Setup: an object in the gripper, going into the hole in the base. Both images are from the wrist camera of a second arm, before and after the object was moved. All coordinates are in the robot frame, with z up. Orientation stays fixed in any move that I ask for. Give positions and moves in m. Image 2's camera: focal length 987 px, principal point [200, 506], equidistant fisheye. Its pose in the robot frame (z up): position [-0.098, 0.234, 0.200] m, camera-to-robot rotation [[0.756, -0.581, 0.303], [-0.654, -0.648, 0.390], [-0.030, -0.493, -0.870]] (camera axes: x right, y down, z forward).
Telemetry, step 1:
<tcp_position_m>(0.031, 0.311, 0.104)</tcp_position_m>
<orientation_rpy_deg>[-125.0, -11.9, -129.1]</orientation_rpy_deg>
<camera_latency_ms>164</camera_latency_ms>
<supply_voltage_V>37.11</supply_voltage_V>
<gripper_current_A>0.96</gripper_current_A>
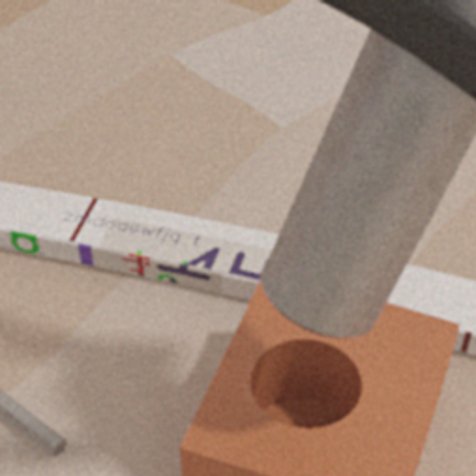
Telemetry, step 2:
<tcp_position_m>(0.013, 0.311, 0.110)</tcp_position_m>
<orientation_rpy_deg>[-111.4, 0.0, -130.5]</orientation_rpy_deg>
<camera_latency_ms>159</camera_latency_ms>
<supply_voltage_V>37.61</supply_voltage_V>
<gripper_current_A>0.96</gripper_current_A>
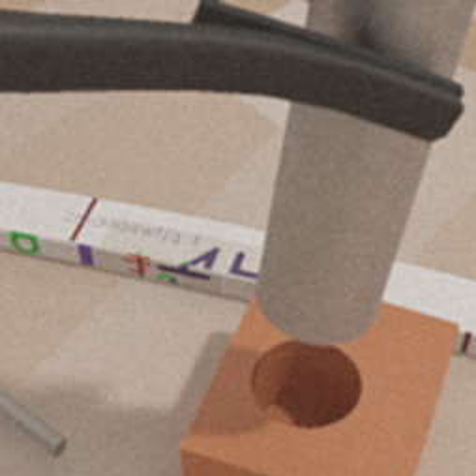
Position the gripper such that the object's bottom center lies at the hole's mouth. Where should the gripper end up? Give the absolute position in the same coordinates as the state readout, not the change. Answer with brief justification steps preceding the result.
Now at (0.013, 0.311, 0.110)
Move by (0.001, 0.001, -0.028)
x: 0.013 + 0.001 = 0.014
y: 0.311 + 0.001 = 0.312
z: 0.110 - 0.028 = 0.082
Final answer: (0.014, 0.312, 0.082)
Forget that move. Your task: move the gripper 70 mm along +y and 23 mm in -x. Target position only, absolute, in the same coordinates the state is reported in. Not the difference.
(-0.010, 0.381, 0.110)
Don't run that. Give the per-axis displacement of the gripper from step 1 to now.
(-0.018, 0.000, 0.006)
